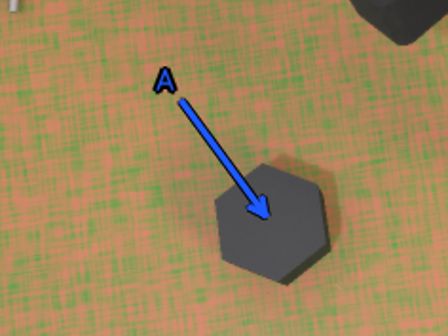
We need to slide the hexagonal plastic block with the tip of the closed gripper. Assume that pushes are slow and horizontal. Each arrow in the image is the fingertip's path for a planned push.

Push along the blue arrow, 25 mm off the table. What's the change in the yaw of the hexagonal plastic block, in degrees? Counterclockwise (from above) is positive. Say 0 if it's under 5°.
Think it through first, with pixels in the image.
The push goes from (182, 101) to (265, 214).
In the image, it goes mostly down.
The center of mass is at (275, 226).
The push's line passes through the center of mass.
Pushing down, through the center of mass, slides it with almost no turn.
Answer: 0
